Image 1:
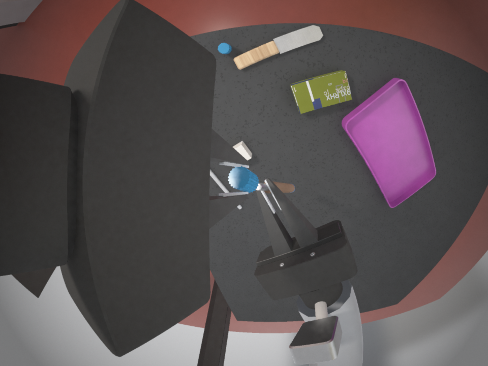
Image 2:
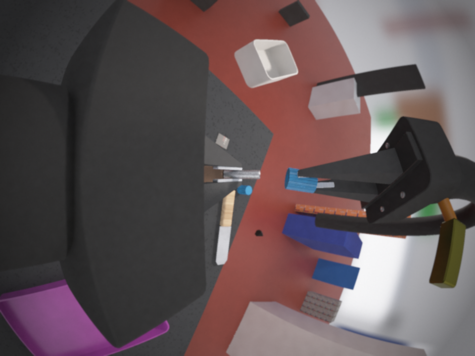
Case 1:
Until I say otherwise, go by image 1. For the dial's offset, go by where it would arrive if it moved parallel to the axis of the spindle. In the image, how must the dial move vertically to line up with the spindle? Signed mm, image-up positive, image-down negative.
-3.0 mm
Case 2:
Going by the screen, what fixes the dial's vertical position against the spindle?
Bring it lower
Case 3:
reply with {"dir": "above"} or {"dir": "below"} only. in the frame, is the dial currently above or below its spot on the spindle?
{"dir": "above"}
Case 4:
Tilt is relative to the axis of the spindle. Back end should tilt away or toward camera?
away
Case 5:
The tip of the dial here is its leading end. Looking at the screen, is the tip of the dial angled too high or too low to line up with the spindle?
Too low
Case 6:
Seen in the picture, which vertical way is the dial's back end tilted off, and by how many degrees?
Up, 8°
